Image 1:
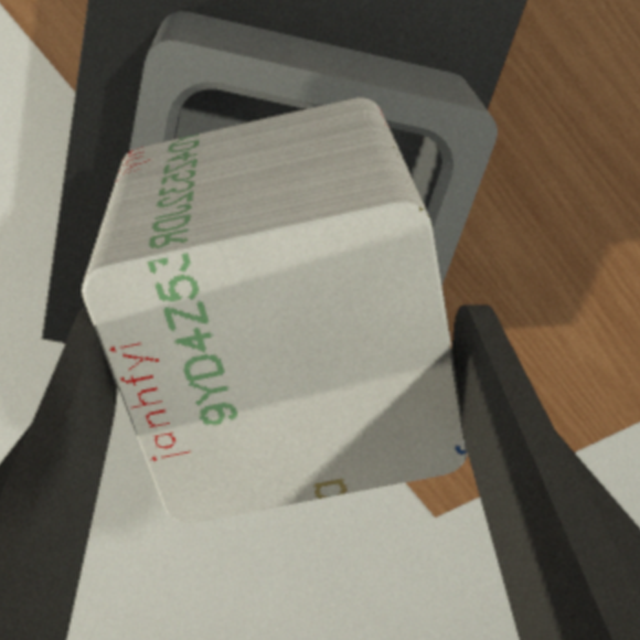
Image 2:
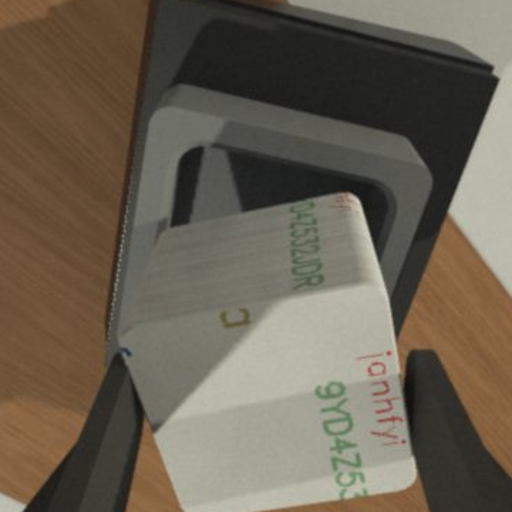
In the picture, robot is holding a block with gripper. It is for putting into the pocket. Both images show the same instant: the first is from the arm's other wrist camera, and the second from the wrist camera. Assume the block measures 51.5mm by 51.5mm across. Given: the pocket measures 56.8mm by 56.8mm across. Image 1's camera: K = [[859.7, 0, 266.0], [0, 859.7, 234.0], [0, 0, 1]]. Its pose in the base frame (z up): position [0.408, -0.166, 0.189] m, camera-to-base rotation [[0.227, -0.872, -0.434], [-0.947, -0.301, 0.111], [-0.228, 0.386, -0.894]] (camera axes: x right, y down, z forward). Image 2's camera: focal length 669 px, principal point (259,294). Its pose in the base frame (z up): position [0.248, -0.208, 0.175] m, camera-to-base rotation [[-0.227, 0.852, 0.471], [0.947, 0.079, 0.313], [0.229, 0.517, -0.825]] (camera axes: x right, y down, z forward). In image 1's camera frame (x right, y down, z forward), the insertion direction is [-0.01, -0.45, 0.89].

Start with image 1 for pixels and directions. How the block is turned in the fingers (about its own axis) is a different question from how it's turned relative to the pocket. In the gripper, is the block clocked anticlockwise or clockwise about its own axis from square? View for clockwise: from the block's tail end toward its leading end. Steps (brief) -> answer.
Across its leading end, its midline runs from (153,265) to (399,211)
Square in the fingers, that would run from (148,241) to (400,236)
So it's rolled about 12° anticlockwise
Answer: Anticlockwise
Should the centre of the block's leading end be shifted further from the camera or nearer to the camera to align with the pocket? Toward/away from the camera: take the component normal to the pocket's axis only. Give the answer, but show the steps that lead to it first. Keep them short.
Image 1: leading end at (275,238), pocket at (287,236)
Image 2: leading end at (276,299), pocket at (264,265)
Let g be the gap along the axis, d the offset away from image 1's camera, and s the offset to the right in image 1
s ≈ -2.7 mm
In image 1 it looks 0.4 mm out along the axis: 0.45 g + 0.89 d + 0.01 s = 0.4
In image 2 it looks 9.0 mm out along the axis: 0.44 g - 0.9 d + 0.04 s = 9.0
Solving: g = 10.7 mm, d = -4.9 mm
Answer: Further
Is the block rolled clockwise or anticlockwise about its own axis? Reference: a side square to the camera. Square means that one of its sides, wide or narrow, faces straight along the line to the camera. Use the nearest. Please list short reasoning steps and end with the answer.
Across its leading end, its midline runs from (153,265) to (399,211)
Square to the camera, that would run from (149,249) to (400,228)
So it's rolled about 9° anticlockwise
Answer: Anticlockwise
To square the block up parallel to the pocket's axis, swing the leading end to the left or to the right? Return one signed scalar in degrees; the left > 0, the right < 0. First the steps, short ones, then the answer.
Leading end at (275,238)
30 mm back along its center line: (281,318)
If it were straight, that would be at (277,317)
The difference has a component of 3.9 px to the right
At about 5.77 px/mm, that's 3.9 / 5.77 = 0.7 mm
Its tail end leans asin(0.7 / 30) = 1° that way, so its leading end points to the left
Answer: -1
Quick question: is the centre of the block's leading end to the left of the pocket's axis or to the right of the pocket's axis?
Left
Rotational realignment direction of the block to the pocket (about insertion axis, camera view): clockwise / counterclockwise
clockwise
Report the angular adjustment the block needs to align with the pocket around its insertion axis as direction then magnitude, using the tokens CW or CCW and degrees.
CW 26
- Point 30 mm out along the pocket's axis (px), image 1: (292,308)
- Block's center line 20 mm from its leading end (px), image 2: (275,340)
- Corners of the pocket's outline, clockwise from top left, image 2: (180,142), (397,191), (335,367), (146,330)
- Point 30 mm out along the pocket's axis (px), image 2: (265,322)
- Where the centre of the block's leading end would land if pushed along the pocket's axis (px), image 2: (275,280)
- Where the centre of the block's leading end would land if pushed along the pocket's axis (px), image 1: (274,216)
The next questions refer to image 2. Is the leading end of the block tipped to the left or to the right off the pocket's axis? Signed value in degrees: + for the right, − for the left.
1
